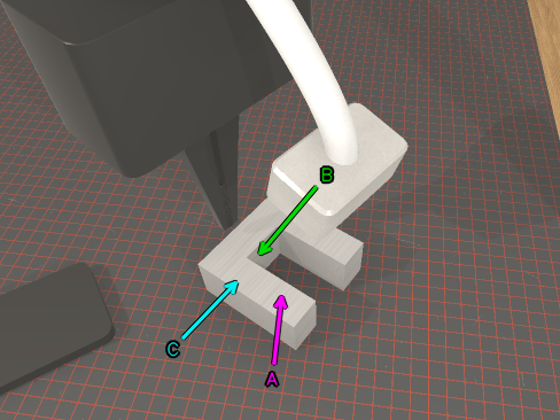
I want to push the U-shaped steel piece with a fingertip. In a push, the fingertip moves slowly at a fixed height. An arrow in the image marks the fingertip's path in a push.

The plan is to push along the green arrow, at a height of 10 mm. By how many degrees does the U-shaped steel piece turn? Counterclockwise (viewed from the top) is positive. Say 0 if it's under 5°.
25
